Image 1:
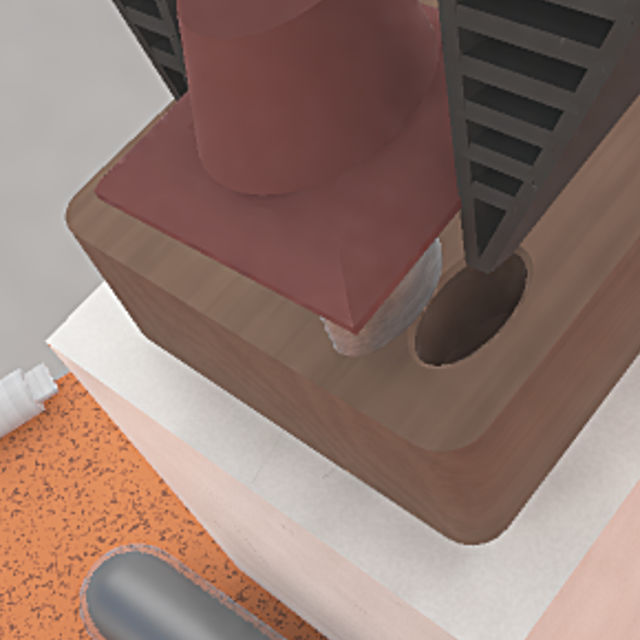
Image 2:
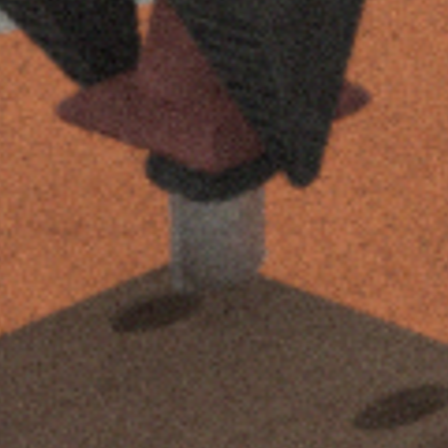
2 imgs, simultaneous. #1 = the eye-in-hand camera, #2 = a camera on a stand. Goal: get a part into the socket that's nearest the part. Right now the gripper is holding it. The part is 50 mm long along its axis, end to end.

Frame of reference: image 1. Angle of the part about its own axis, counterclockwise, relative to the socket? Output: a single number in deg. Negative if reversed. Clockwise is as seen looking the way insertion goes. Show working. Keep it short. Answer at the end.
Across its tip, its midline runs from (345, 353) to (431, 248)
Matched to the socket, that would run from (343, 352) to (432, 249)
So it's rolled about 2° counterclockwise
=> 2

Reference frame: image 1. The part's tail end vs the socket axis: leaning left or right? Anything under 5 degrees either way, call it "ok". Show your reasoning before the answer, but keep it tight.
Tip at (389, 300)
30 mm back along its center line: (330, 129)
If it were straight, that would be at (334, 128)
The difference has a component of 3.8 px left
At about 9.83 px/mm, that's 3.8 / 9.83 = 0.4 mm
Its tail end leans asin(0.4 / 30) = 1° that way, so its tip points right
=> ok

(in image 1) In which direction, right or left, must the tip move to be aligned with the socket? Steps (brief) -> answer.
Tip at (389, 300), socket at (470, 303)
Gap along the axis ≈ 5.4 mm
Pushed straight in, it lands at (396, 323)
Its miss has a component of 76.4 px left
Scale that way ≈ 7.74 px/mm
Offset = 76.4 / 7.74 = 9.9 mm
=> right

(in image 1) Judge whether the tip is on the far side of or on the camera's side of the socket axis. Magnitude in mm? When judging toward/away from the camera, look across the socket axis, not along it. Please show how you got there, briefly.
Image 1: tip at (389, 300), socket at (470, 303)
Image 2: tip at (219, 274), socket at (160, 308)
Let g be the gap along the axis, d the offset away from image 1's camera, and s the offset to the right in image 1
s ≈ -9.9 mm
In image 1 it looks 2.6 mm out along the axis: 0.59 g + 0.81 d + 0.05 s = 2.6
In image 2 it looks 5.0 mm out along the axis: 0.91 g - 0.42 d - 0.01 s = 5.0
Solving: g = 5.4 mm, d = -0.1 mm
=> 0.1 mm to the camera's side
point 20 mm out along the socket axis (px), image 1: (449, 201)
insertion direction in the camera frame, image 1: [0.23, 0.52, 0.82]
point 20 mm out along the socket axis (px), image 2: (154, 196)
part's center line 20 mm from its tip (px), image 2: (215, 161)
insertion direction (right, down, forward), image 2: [0.02, 0.93, 0.38]
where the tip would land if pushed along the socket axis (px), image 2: (220, 304)
